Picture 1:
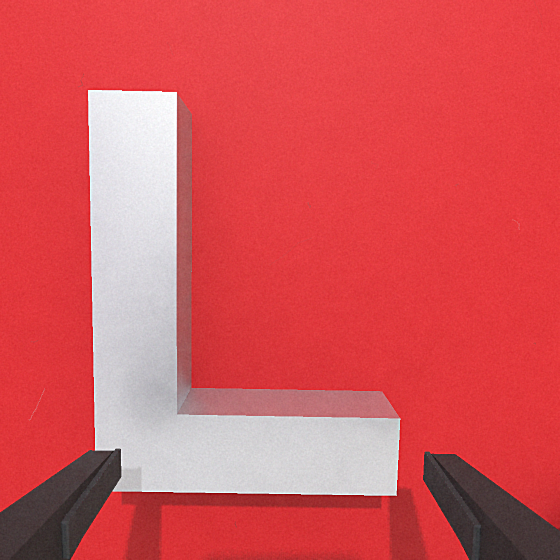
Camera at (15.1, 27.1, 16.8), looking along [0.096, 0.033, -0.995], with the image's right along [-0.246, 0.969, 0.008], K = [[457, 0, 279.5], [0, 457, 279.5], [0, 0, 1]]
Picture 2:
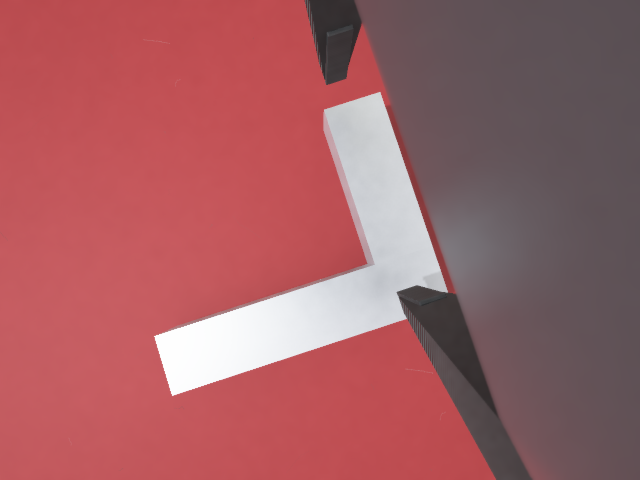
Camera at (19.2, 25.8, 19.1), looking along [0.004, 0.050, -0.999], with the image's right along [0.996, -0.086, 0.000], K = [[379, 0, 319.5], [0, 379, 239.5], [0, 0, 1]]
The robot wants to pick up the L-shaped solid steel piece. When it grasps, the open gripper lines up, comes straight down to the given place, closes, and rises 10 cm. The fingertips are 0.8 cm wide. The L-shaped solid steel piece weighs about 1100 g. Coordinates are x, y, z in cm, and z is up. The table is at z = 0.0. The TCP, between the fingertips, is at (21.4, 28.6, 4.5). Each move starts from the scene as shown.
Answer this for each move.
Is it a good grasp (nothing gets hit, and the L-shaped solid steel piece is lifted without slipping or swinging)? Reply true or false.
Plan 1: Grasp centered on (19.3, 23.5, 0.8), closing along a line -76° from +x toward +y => true
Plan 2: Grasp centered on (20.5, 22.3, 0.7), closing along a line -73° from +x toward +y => true
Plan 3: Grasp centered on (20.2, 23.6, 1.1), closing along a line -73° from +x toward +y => true
